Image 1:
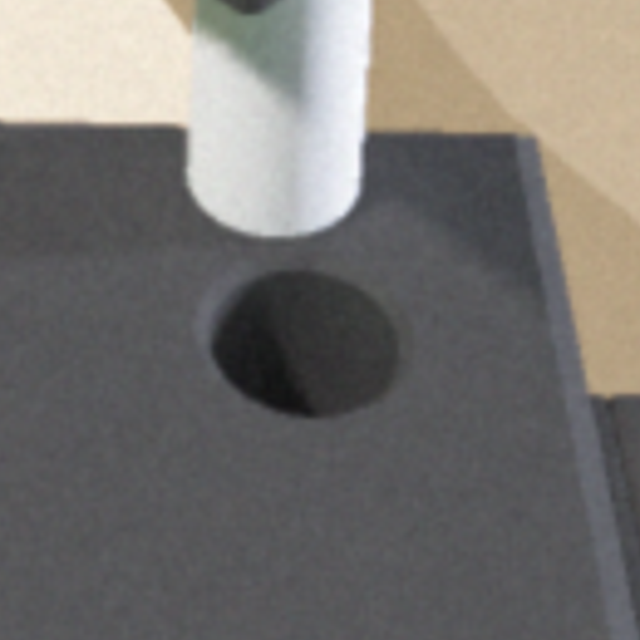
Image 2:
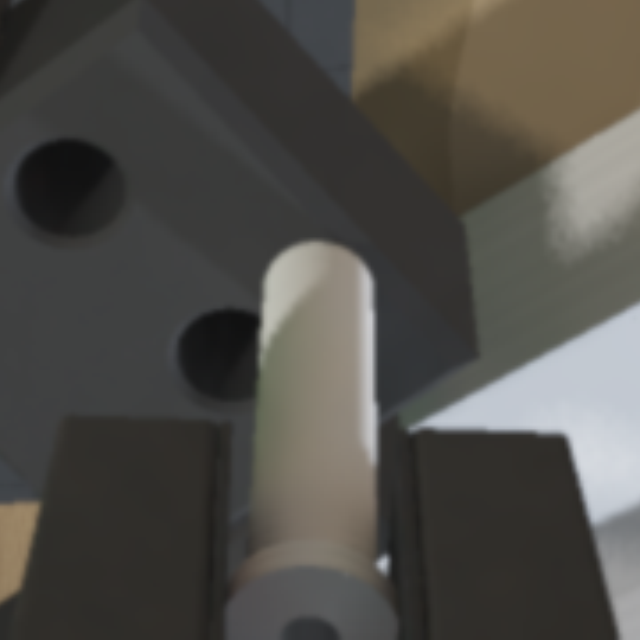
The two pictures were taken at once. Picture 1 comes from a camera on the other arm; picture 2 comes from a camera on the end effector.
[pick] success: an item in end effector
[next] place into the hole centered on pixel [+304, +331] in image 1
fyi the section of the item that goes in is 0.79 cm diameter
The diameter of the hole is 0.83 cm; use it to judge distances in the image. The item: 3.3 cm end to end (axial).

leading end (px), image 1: (272, 174)
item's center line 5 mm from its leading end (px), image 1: (276, 89)
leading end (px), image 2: (318, 289)
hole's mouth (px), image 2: (230, 360)
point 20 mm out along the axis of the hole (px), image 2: (214, 562)
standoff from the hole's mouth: 0.2 mm
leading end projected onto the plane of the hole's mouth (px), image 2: (318, 287)
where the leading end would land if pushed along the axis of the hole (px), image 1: (272, 178)

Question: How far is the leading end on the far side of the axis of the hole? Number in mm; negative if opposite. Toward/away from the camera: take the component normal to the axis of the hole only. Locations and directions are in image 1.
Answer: 9.1
